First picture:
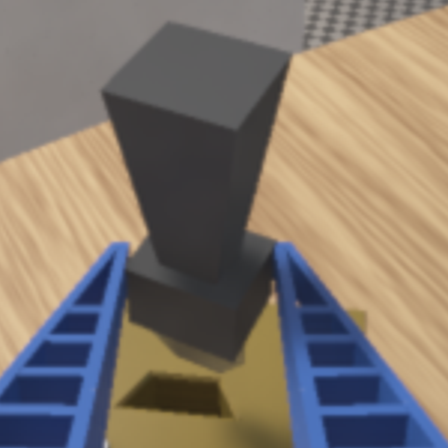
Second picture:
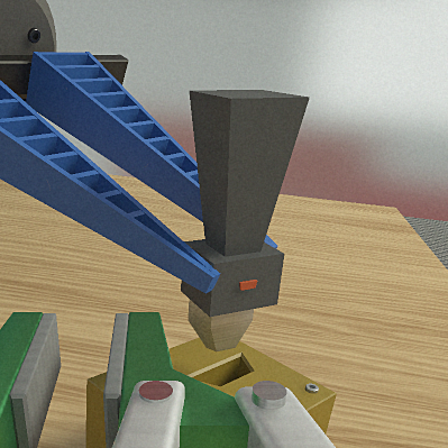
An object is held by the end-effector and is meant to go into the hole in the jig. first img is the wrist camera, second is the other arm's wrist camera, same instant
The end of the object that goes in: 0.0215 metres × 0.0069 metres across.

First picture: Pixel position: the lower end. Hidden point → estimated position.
(202, 359)
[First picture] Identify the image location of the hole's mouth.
(180, 394)
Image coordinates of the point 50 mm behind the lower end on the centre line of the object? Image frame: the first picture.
(200, 176)
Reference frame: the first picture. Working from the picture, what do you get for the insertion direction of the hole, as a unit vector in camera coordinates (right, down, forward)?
[0.04, 0.69, 0.73]
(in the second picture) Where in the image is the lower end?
(223, 347)
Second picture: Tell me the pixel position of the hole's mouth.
(225, 371)
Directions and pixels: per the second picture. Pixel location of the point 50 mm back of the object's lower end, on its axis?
(239, 180)
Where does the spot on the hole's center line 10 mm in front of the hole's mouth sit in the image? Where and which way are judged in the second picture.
(229, 343)
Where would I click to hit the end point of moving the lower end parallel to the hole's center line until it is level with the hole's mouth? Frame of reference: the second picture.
(218, 378)
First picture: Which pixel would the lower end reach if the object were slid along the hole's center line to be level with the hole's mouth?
(204, 390)
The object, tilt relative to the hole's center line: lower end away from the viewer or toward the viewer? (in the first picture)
away
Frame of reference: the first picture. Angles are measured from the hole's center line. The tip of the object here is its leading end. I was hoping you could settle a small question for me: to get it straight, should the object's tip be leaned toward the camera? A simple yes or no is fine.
Yes
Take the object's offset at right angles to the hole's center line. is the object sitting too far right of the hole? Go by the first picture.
yes
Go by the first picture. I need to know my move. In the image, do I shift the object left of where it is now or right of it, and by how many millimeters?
Left of it, 5.1 mm
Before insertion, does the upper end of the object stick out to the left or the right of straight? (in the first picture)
right
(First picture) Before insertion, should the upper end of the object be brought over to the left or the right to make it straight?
left
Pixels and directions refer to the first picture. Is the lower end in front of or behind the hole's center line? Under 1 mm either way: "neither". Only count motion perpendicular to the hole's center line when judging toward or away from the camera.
neither
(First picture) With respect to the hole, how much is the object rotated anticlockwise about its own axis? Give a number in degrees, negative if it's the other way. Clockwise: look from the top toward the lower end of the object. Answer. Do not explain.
-17
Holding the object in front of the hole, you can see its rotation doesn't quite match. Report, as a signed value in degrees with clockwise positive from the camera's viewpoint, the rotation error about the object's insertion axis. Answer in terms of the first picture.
+17 degrees
